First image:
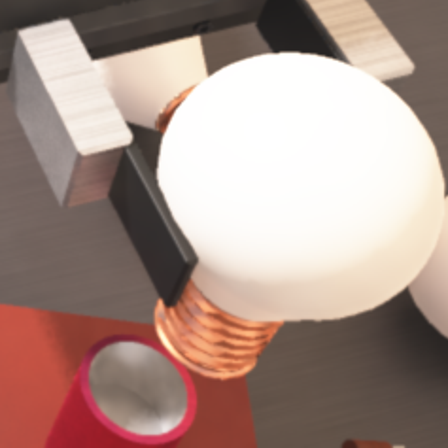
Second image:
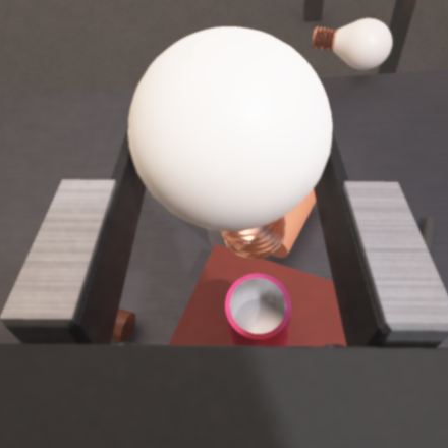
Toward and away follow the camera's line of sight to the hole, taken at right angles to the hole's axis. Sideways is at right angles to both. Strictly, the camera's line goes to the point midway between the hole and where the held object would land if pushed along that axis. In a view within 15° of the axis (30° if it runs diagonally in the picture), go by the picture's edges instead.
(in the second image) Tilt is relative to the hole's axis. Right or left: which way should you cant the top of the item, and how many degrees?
Right, 5 degrees
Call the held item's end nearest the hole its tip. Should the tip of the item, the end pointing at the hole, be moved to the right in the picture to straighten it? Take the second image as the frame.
No
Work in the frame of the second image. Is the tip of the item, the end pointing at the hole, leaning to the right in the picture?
Yes
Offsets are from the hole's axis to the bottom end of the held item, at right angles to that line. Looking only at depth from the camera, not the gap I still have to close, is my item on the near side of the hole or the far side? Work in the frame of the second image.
It's on the far side.
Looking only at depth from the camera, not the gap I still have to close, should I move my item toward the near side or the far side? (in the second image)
Toward the near side.
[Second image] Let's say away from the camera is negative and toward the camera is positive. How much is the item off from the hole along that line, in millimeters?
-9.8 mm
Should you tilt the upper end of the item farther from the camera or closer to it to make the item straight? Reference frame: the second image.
farther
